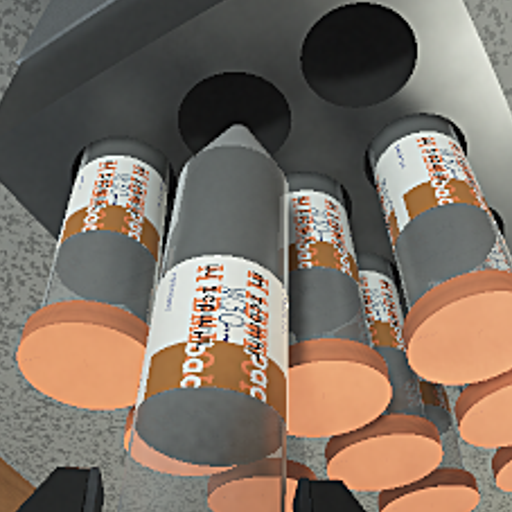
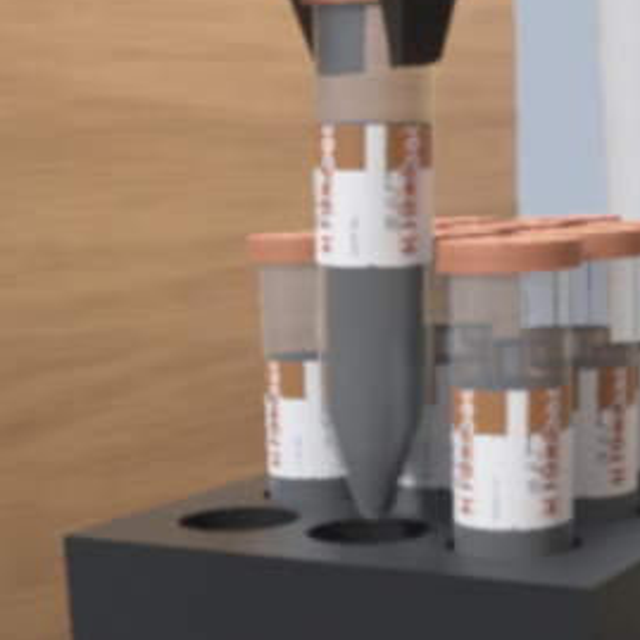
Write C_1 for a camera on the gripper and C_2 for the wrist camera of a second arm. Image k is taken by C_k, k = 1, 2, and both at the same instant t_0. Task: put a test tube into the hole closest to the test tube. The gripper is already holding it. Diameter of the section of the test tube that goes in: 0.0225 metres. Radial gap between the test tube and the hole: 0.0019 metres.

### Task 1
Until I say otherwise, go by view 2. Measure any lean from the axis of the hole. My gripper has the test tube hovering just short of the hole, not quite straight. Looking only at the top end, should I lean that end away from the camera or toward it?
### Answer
Away from the camera.
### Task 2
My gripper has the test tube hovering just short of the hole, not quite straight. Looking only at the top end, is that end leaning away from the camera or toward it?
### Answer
Toward the camera.
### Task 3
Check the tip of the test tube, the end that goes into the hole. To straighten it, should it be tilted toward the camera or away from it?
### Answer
Toward the camera
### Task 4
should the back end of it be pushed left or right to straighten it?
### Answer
left
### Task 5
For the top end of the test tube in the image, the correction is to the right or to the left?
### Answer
left
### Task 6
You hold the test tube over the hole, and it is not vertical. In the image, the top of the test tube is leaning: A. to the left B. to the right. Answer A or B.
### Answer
B
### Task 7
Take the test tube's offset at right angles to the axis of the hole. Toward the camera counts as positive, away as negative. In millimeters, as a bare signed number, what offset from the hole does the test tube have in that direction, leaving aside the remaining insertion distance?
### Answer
-1.7
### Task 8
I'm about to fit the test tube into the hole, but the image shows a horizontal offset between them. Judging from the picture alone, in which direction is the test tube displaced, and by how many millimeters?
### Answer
Right, 1.4 mm.
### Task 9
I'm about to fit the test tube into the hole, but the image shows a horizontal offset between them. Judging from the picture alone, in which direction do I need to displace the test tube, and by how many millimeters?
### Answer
Left, 1.4 mm.
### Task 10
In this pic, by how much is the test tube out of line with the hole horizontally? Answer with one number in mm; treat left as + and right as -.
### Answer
-1.4 mm
